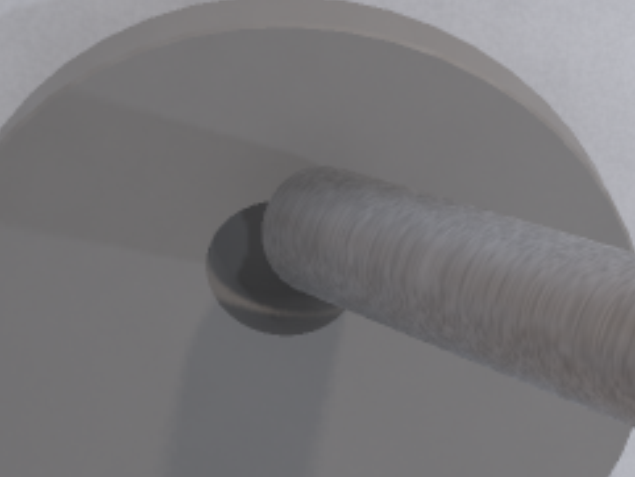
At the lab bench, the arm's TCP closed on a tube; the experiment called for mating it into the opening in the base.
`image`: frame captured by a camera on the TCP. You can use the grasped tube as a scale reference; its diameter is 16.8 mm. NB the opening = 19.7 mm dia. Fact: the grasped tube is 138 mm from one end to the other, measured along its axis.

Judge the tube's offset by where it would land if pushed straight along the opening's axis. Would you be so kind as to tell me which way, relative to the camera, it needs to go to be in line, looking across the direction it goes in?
Away from the camera

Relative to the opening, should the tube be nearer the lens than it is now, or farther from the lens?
Farther

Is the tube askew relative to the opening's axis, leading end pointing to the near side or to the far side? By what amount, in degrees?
11° to the far side

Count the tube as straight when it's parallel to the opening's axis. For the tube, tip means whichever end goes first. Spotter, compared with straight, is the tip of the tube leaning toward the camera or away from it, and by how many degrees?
Away from the camera, 11°

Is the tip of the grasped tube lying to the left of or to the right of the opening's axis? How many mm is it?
5 mm right

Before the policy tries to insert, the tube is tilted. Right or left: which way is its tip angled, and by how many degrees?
Left, 27 degrees

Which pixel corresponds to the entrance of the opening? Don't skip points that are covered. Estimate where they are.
(284, 269)

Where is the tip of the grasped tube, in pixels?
(324, 230)

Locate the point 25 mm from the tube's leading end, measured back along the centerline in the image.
(427, 266)

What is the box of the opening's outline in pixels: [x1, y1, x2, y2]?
[206, 201, 359, 335]

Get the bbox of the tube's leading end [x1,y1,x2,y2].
[261, 165, 383, 294]

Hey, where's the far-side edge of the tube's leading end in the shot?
(329, 293)

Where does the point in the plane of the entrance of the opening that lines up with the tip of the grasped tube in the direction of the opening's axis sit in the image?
(323, 209)
